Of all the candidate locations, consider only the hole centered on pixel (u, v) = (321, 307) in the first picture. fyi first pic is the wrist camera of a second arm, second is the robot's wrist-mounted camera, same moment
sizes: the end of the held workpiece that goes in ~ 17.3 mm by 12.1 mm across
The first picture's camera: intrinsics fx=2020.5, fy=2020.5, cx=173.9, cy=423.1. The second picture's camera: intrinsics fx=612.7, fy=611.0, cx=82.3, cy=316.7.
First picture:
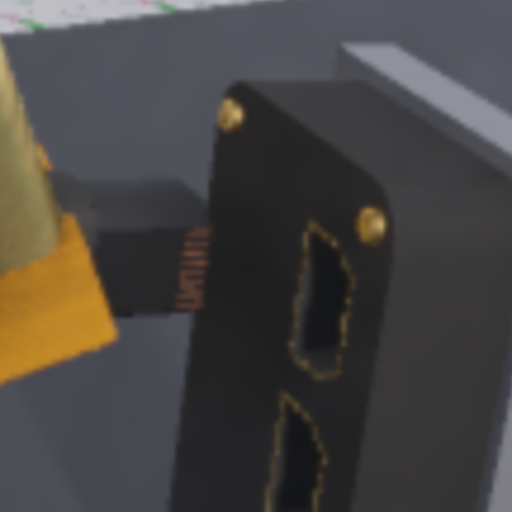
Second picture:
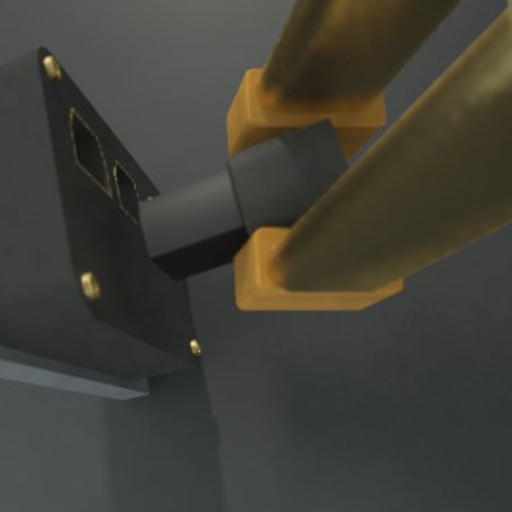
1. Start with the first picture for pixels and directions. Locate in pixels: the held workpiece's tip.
(189, 251)
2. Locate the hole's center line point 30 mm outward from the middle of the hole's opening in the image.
(105, 317)
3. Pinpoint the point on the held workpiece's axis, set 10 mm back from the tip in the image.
(123, 255)
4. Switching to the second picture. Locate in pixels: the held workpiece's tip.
(154, 242)
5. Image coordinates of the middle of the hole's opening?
(90, 152)
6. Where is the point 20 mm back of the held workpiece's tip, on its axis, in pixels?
(257, 205)
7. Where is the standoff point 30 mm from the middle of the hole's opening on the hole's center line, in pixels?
(234, 98)
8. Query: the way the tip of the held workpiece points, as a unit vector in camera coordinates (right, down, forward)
[-0.89, 0.29, 0.34]
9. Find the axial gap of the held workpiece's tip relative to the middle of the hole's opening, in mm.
9.2
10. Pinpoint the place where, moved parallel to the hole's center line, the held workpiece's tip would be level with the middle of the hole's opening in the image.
(110, 255)
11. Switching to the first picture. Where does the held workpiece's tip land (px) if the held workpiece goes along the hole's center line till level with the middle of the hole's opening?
(250, 249)
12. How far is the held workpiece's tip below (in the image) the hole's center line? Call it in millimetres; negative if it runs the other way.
-8.2
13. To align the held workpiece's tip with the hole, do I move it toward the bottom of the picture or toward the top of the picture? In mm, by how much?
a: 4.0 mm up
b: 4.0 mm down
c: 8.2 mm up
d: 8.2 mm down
d
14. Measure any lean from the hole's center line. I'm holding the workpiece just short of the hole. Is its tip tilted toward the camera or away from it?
Away from the camera.
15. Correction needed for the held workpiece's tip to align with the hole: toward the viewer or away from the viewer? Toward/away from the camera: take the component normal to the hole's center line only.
Toward
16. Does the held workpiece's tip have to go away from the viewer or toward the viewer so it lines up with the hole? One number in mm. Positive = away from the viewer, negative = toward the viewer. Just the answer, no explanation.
-21.4
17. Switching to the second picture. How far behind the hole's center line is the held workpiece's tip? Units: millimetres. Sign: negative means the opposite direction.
-9.5
